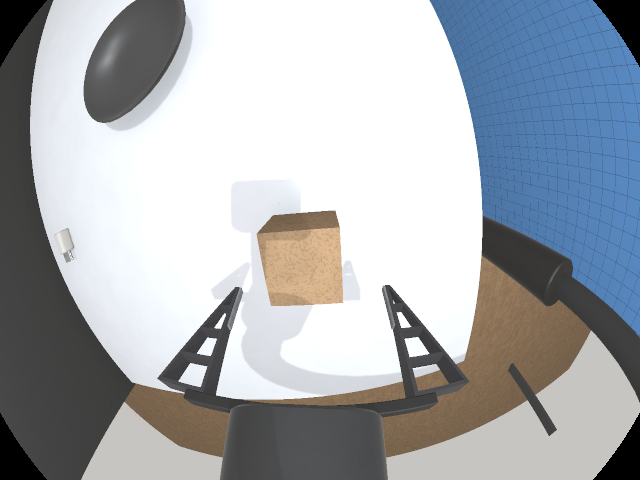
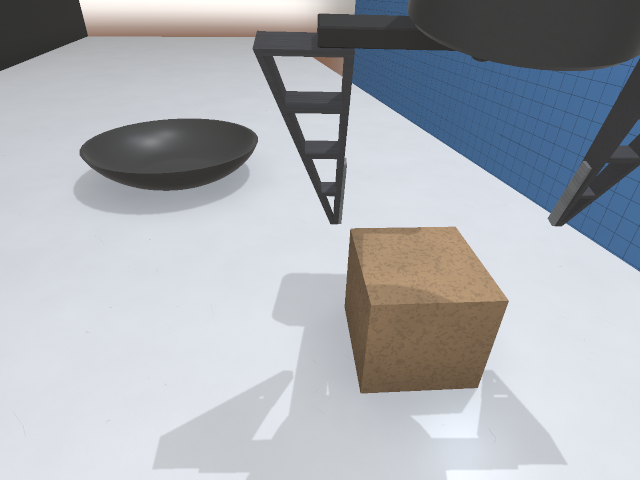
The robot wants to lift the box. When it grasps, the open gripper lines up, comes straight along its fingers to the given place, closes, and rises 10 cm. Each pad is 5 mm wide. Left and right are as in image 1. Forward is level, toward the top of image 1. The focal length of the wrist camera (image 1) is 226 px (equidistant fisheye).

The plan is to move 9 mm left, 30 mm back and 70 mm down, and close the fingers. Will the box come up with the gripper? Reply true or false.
false

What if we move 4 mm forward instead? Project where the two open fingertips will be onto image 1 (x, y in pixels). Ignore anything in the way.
(241, 284) and (383, 281)

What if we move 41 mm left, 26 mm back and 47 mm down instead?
(222, 284) and (320, 285)
